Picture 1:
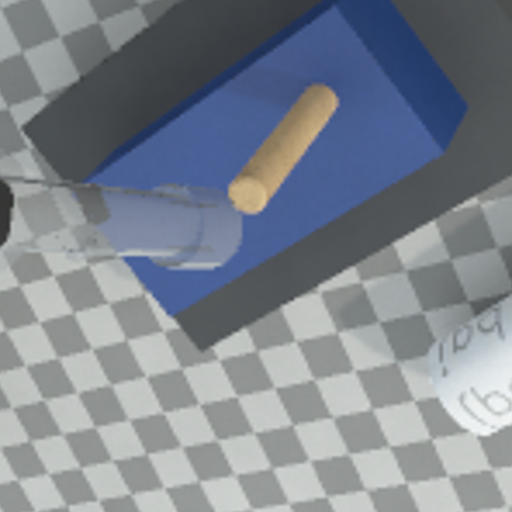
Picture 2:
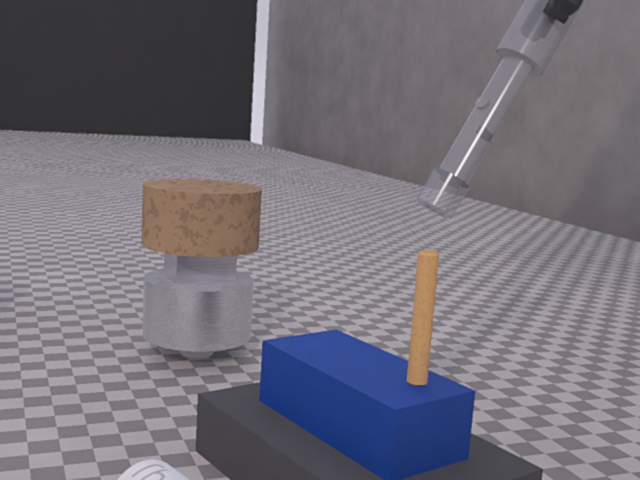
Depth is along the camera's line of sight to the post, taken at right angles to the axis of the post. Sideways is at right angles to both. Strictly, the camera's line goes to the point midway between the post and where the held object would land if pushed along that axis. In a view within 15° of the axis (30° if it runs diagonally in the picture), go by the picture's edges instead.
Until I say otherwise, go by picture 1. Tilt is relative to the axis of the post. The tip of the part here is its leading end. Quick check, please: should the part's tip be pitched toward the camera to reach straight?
Yes

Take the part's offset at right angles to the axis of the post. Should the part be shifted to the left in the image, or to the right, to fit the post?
It should be shifted to the right.

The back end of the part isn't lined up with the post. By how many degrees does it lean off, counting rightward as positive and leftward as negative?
-25.5°

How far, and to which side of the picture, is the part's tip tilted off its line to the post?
25.5° to the right
